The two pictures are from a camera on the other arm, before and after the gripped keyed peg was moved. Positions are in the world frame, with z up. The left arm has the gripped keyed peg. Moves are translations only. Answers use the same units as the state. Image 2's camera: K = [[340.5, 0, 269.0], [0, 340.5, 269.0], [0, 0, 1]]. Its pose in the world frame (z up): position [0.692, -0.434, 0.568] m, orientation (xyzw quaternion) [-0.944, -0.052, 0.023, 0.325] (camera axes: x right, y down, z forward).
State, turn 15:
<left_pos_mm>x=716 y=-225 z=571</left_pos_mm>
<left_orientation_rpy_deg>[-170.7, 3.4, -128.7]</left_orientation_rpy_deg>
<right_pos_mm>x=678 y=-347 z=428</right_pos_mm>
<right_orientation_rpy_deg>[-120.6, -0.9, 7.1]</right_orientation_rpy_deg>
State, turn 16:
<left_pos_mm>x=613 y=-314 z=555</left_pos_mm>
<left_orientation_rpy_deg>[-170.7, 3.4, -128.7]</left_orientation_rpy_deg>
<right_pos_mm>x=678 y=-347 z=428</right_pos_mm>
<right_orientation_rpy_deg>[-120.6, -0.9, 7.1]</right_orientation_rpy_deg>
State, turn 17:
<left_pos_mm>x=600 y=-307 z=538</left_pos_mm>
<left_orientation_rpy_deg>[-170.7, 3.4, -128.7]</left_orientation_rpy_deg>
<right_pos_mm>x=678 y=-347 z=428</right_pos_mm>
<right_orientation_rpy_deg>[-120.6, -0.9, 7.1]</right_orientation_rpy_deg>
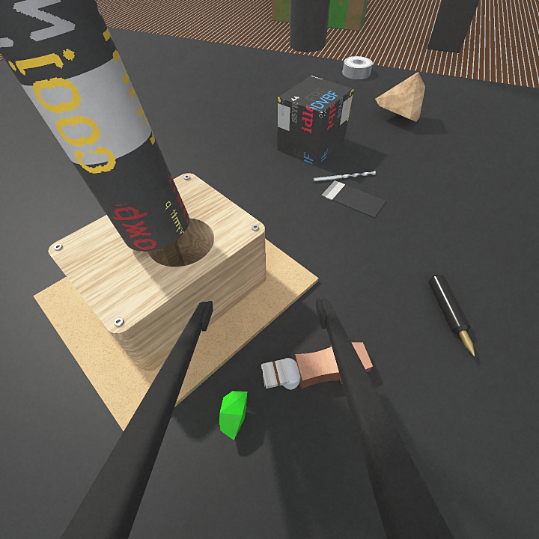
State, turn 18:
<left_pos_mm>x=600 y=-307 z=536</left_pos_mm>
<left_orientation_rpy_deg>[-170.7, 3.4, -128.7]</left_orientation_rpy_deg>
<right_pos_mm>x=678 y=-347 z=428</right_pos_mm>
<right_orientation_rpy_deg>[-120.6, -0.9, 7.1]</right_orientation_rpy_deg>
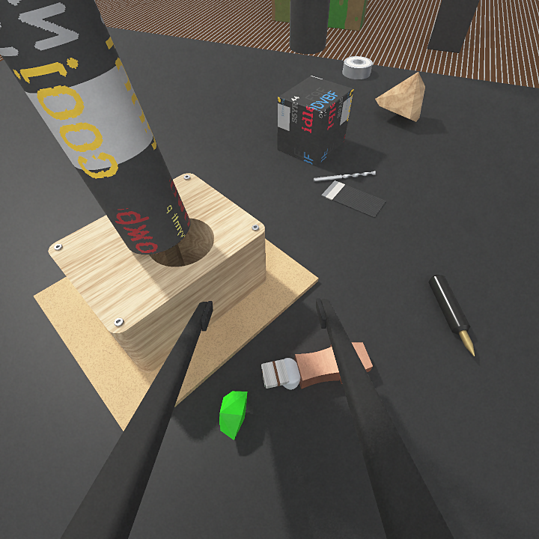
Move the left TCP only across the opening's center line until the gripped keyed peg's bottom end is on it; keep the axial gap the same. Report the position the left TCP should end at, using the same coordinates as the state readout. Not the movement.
x=612 y=-308 z=536
